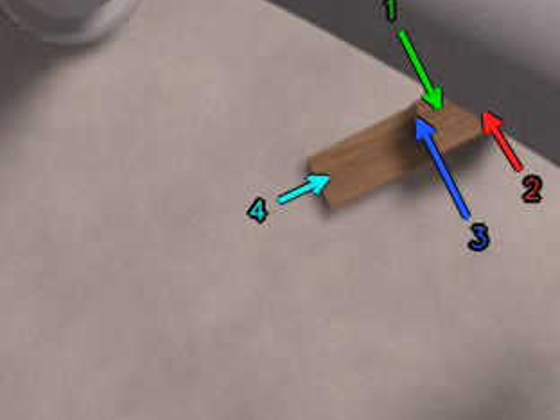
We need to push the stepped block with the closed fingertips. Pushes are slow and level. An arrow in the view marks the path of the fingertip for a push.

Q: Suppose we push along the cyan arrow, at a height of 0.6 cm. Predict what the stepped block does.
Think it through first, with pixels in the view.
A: The push goes from (280, 200) to (326, 178).
In the view, it goes mostly right.
The center of mass is at (437, 124).
The push's line passes through the center of mass.
Pushing right, through the center of mass, slides it with almost no turn.
Answer: It slides along with almost no turn.
